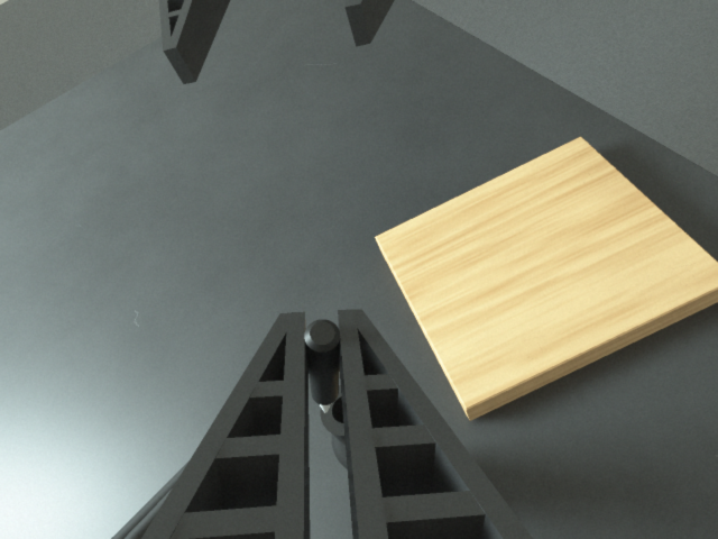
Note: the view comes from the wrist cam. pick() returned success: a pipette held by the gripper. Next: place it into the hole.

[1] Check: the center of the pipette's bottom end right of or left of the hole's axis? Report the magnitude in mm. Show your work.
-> Tip at (325, 410), hole at (345, 409)
Gap along the axis ≈ 5.0 mm
Pushed straight in, it lands at (331, 417)
Its miss has a component of 13.5 px left
Scale that way ≈ 3.49 px/mm
Offset = 13.5 / 3.49 = 3.9 mm
Answer: 3.9 mm left

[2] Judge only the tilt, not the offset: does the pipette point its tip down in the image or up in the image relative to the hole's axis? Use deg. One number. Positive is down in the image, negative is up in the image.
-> -4

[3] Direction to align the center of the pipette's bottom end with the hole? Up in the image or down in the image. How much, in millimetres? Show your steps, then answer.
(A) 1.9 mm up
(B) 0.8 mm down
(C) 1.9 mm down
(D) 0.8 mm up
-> Tip at (325, 410), hole at (345, 409)
Gap along the axis ≈ 5.0 mm
Pushed straight in, it lands at (331, 417)
Its miss has a component of 6.7 px down in the image
Scale that way ≈ 3.59 px/mm
Offset = 6.7 / 3.59 = 1.9 mm
Answer: A

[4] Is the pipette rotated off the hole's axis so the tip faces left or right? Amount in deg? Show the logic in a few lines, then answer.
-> Tip at (325, 410)
50 mm back along its center line: (322, 334)
If it were straight, that would be at (238, 322)
The difference has a component of 80.2 px right
At about 4.96 px/mm, that's 80.2 / 4.96 = 16.2 mm
Its top leans asin(16.2 / 50) = 19° that way, so its tip points left
Answer: 19° left

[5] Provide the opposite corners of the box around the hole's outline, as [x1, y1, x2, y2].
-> [331, 395, 359, 423]

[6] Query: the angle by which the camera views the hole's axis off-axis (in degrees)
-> 27

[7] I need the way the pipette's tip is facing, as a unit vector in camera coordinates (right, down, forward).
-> [-0.04, 0.52, 0.85]

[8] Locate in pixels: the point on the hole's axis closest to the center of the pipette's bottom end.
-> (339, 402)

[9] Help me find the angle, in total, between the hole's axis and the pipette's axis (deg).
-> 19
